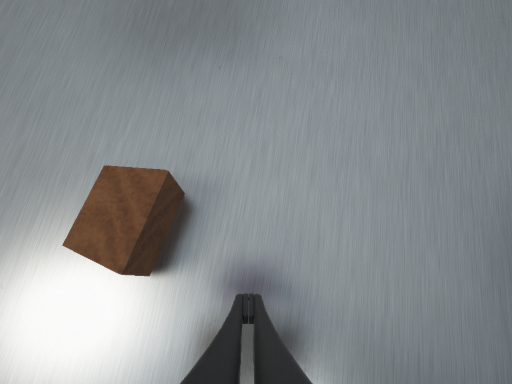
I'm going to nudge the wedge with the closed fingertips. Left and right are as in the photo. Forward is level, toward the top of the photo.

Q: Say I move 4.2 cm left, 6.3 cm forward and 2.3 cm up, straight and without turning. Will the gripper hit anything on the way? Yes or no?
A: No
